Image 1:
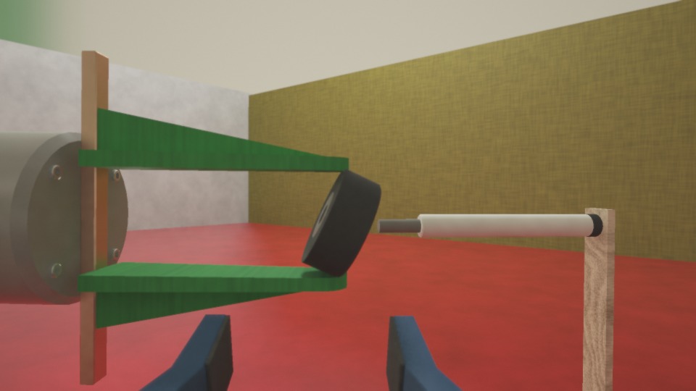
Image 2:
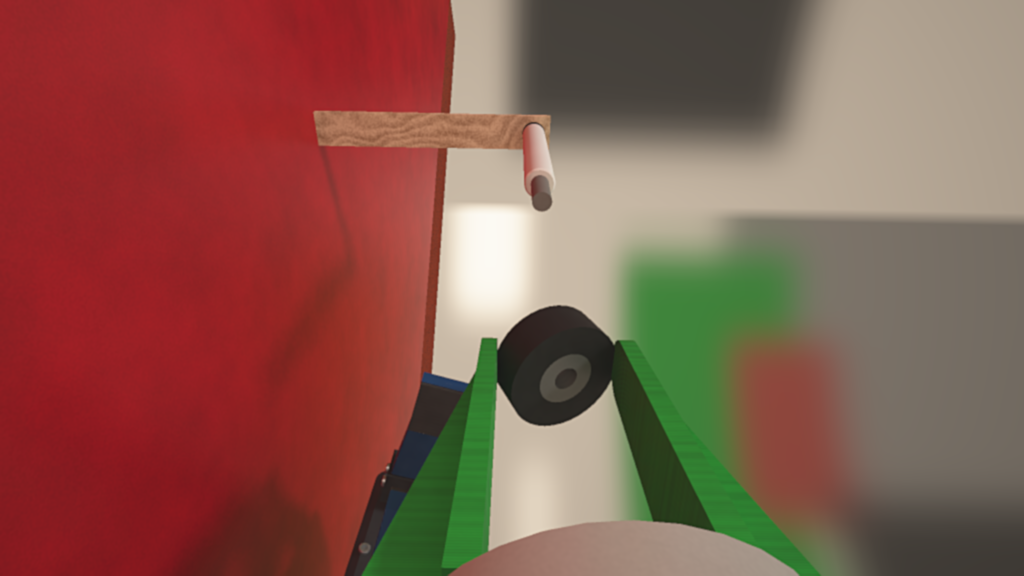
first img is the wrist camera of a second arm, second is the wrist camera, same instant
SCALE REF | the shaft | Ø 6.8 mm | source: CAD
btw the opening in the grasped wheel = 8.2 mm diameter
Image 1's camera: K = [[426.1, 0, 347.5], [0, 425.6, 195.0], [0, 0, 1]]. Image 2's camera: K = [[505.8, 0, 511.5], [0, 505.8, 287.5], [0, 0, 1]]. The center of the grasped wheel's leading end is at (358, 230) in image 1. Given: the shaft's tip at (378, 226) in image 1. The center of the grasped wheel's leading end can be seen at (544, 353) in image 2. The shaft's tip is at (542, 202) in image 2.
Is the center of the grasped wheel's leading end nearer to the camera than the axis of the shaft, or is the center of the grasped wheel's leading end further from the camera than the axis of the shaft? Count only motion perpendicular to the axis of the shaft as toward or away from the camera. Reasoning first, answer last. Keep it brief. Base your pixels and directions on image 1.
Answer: Image 1: leading end at (358, 230), shaft at (378, 226)
Image 2: leading end at (544, 353), shaft at (542, 202)
Let g be the gap along the axis, d the offset away from image 1's camera, and s the offset downward in image 1
s ≈ 2.1 mm
In image 1 it looks 7.5 mm out along the axis: 0.98 g + 0.18 d = 7.5
In image 2 it looks 51.5 mm out along the axis: 0.31 g - 0.95 d - 0.07 s = 51.5
Solving: g = 16.6 mm, d = -48.9 mm
So: Nearer
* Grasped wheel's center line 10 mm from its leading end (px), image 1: (335, 220)
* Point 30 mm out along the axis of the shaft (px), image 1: (318, 226)
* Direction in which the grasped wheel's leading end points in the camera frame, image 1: [0.90, 0.42, 0.12]
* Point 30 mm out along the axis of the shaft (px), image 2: (546, 236)
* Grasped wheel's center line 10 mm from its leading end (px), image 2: (558, 369)
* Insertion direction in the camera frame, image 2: [0.01, -0.47, 0.88]
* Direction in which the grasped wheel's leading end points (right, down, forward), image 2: [-0.40, -0.45, 0.80]
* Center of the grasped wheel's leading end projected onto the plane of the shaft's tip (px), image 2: (542, 327)
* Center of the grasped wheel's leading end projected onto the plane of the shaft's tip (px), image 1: (401, 230)
